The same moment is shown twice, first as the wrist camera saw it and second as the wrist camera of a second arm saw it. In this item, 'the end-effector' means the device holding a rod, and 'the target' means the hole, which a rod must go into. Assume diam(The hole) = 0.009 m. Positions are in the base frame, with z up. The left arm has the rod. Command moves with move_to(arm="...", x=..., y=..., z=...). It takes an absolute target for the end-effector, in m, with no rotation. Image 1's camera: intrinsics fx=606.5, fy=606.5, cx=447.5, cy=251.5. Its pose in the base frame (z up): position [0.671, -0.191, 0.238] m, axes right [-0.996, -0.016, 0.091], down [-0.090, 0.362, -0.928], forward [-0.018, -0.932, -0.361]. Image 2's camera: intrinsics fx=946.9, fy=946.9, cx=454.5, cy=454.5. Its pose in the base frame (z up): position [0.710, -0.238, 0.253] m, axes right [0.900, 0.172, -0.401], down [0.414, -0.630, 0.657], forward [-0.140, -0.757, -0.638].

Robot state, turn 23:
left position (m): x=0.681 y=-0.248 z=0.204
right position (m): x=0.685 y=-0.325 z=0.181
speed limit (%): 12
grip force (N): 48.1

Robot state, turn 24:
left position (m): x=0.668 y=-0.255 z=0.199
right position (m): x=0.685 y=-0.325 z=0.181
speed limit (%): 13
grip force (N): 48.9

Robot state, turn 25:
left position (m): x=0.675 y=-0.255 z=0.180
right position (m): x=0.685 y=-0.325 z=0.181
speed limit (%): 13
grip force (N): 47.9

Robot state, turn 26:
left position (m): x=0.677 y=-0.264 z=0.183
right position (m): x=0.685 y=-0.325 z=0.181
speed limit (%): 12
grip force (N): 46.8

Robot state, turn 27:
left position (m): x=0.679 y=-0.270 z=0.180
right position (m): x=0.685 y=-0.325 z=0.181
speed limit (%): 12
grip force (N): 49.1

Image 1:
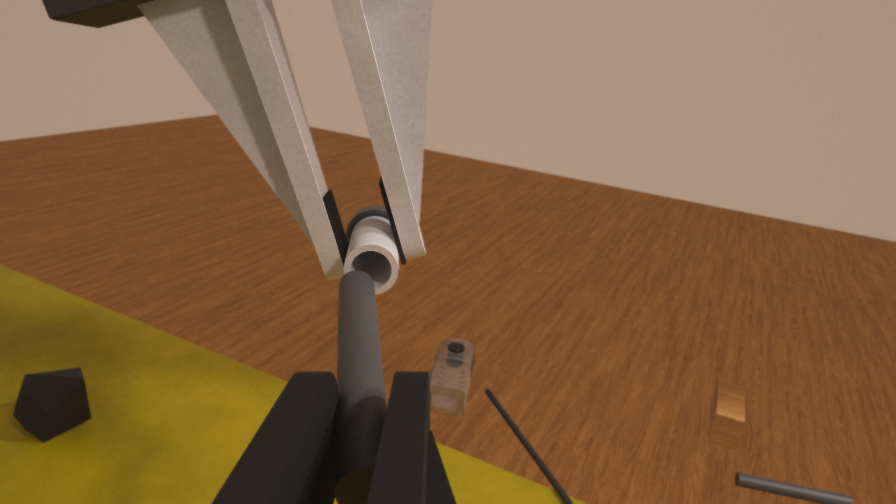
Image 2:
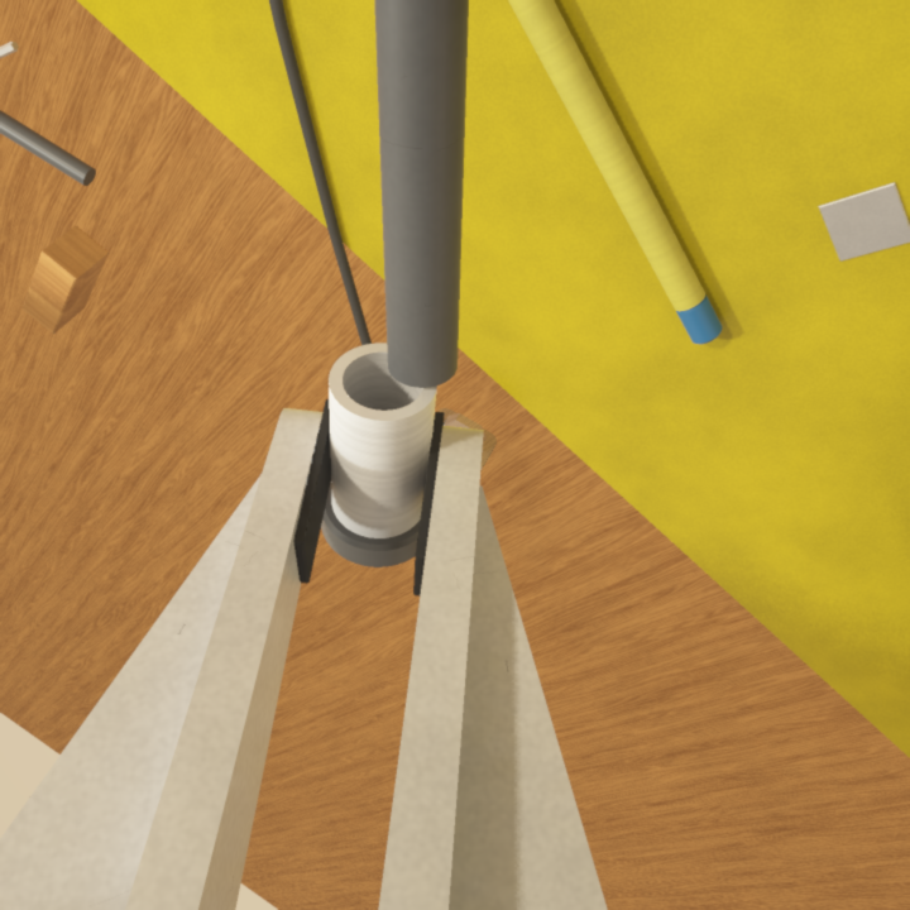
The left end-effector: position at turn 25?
x=0.675 y=-0.255 z=0.180
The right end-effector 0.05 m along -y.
move_to(arm="right", x=0.685, y=-0.375, z=0.181)
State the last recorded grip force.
49.1 N
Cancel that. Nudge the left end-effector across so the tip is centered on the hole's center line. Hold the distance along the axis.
move_to(arm="left", x=0.676, y=-0.270, z=0.184)
